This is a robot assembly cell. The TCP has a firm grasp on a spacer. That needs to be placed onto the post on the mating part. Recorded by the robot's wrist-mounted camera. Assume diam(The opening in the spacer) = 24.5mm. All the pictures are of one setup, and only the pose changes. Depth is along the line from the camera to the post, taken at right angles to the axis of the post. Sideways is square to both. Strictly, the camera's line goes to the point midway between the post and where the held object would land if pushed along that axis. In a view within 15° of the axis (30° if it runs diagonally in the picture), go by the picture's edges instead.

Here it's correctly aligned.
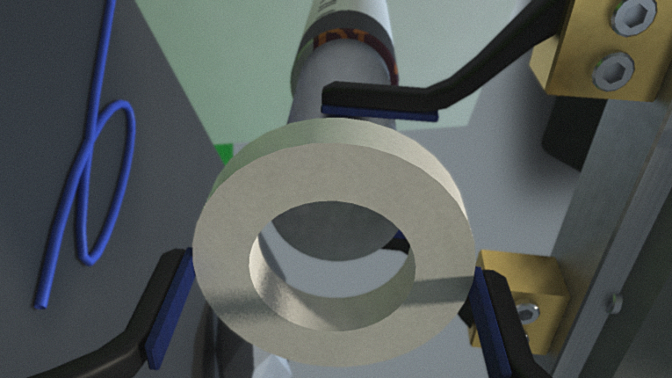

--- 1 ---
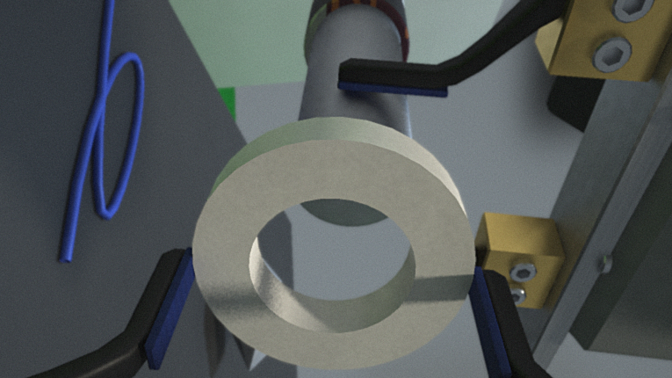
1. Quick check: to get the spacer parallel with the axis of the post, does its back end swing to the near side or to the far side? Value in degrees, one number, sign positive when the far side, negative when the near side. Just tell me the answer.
8
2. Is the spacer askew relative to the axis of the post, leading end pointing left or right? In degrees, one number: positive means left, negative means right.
1
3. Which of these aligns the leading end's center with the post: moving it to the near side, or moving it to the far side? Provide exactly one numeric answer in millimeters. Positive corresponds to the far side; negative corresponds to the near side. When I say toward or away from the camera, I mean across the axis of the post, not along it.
1.9
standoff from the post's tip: 20.4 mm

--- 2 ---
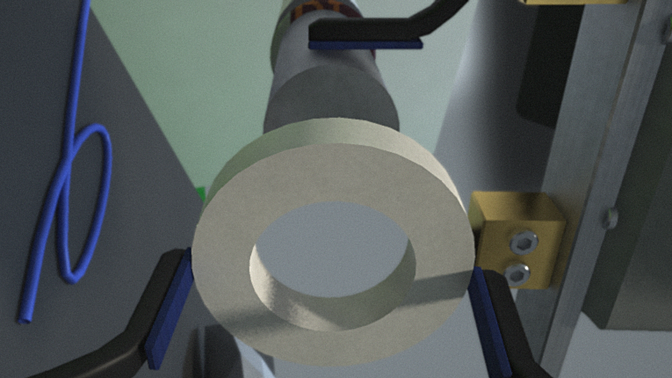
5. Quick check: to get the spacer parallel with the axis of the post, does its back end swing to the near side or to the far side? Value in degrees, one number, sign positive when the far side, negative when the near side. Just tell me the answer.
-5
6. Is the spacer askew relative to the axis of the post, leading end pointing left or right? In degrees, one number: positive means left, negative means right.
-1
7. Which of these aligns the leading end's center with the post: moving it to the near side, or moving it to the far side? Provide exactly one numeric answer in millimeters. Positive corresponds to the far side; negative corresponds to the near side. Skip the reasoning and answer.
-11.1
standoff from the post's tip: 17.3 mm

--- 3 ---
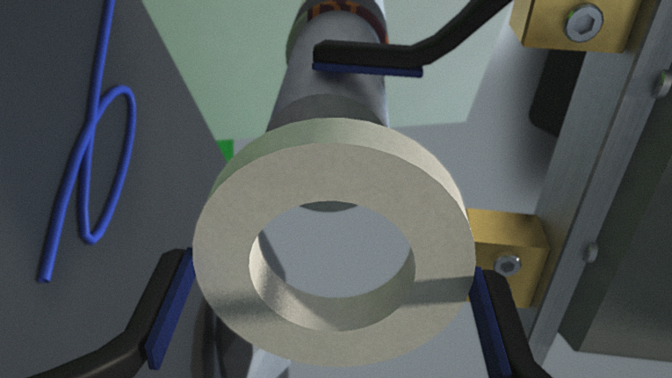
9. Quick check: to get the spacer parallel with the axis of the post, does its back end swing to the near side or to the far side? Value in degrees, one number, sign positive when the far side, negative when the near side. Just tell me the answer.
0
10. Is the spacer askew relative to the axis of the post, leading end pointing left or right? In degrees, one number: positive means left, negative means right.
0
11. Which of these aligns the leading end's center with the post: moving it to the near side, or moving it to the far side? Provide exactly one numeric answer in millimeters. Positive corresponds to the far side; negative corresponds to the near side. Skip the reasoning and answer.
-4.2
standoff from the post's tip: 20.2 mm

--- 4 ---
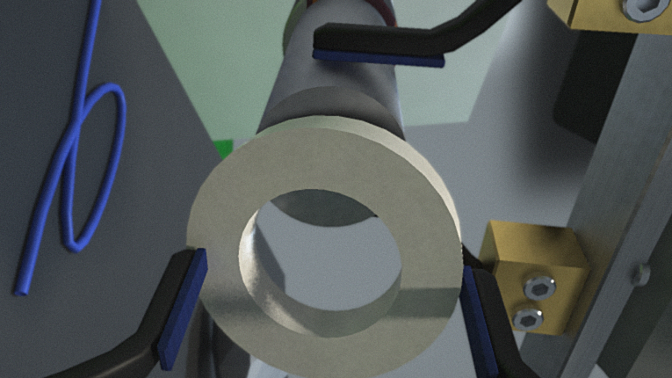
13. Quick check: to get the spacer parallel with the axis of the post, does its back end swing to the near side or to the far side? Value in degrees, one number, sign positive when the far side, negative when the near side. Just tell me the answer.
10
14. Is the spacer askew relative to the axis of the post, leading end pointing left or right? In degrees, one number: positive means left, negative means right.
-9
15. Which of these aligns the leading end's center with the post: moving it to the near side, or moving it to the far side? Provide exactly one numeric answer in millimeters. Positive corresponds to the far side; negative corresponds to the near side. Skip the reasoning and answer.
-12.1
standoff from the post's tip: 4.9 mm

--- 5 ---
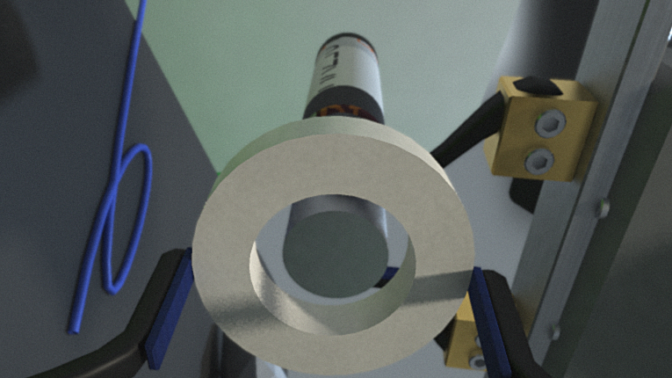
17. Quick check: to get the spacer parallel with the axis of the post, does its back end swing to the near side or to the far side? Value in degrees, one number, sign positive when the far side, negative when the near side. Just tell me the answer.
4
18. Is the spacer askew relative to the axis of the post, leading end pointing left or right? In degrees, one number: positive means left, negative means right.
3
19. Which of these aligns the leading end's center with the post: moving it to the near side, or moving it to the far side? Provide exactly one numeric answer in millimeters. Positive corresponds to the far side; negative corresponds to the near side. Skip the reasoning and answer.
22.1
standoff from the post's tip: 28.0 mm

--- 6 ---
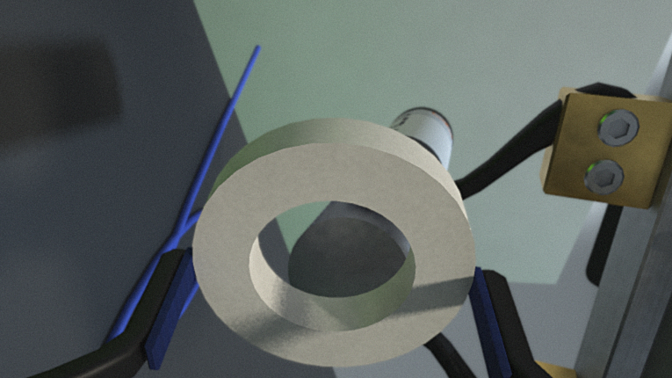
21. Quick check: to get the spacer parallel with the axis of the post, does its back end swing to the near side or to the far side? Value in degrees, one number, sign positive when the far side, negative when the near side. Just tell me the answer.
-9
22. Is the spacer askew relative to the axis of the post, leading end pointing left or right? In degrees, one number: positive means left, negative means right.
17
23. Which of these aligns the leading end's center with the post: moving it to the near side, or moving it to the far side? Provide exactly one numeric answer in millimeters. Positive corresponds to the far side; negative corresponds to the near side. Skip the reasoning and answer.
11.5
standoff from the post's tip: 14.2 mm

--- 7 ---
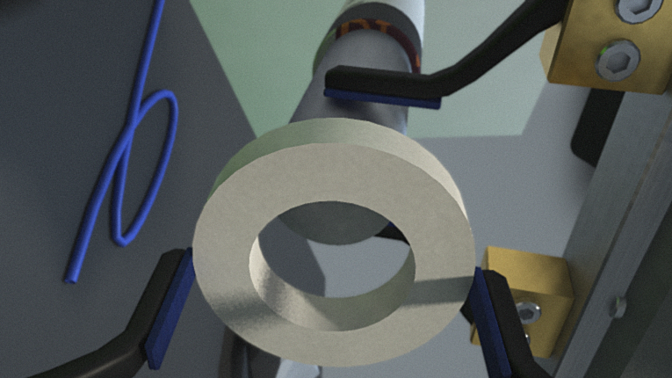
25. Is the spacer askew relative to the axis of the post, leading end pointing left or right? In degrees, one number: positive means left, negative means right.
6
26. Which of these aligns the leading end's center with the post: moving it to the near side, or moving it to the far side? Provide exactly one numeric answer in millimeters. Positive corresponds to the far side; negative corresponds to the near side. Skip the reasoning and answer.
-1.8
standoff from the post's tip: 12.0 mm
